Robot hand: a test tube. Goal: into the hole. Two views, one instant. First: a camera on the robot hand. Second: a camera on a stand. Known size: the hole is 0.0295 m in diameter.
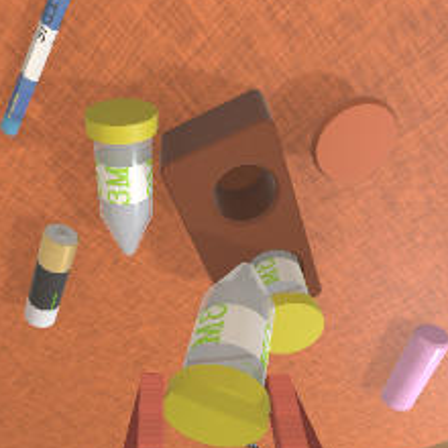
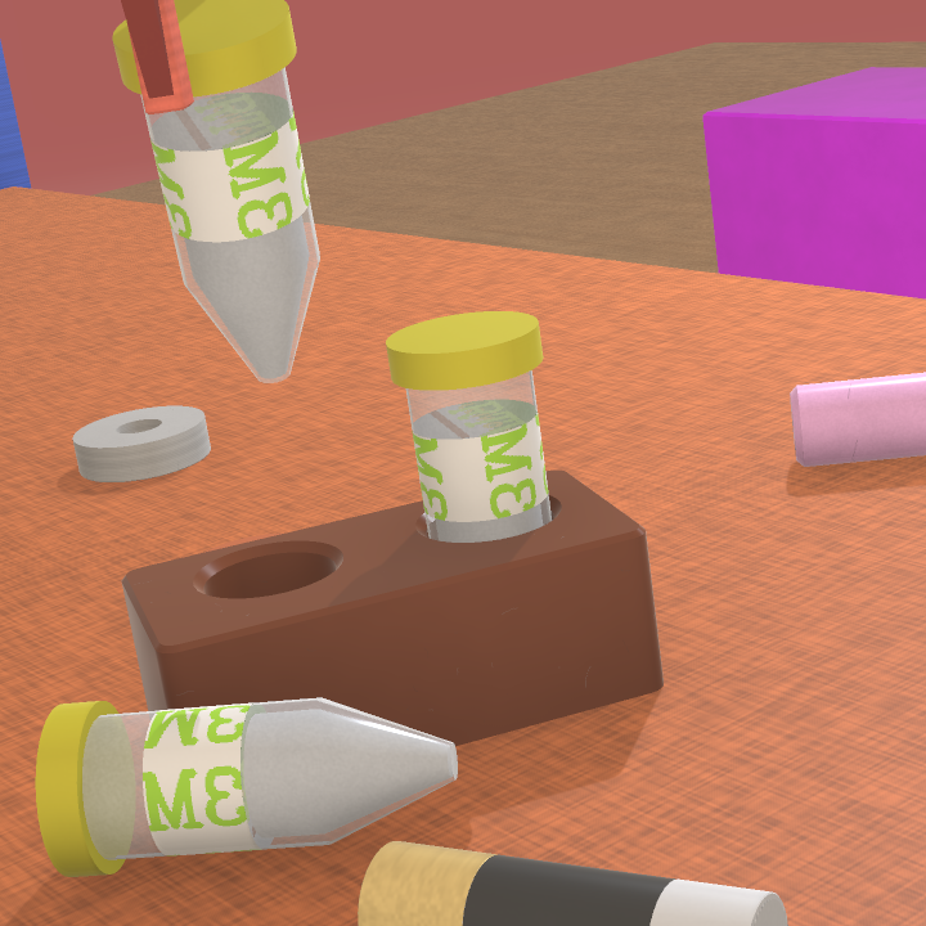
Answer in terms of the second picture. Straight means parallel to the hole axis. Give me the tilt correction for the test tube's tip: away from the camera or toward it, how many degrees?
Toward the camera, 14°

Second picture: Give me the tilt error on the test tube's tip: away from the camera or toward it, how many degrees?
Away from the camera, 14°

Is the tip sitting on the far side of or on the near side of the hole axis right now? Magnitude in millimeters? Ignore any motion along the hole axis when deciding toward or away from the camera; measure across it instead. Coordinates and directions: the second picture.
near side, 5.7 mm

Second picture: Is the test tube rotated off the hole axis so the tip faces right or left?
right

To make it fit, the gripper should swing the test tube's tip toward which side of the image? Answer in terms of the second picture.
Left

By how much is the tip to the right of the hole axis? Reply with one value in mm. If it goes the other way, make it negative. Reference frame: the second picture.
8.4

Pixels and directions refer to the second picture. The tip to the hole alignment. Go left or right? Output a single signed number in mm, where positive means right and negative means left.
-8.4
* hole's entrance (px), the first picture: (244, 196)
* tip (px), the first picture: (246, 269)
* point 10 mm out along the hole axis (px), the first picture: (247, 207)
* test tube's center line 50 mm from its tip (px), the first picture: (227, 355)
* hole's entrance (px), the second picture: (268, 568)
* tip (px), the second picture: (273, 374)
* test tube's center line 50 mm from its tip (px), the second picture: (228, 156)
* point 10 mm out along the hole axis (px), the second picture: (260, 526)
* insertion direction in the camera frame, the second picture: [0.14, 0.94, 0.31]
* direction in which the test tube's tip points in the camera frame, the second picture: [0.12, 0.84, 0.53]
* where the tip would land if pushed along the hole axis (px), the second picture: (308, 570)
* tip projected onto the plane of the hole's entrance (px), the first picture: (235, 214)

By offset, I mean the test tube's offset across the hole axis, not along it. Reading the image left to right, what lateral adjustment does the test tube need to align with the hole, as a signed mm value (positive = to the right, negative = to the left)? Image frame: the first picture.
+6.1 mm

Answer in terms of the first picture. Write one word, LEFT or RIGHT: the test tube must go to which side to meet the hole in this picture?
RIGHT
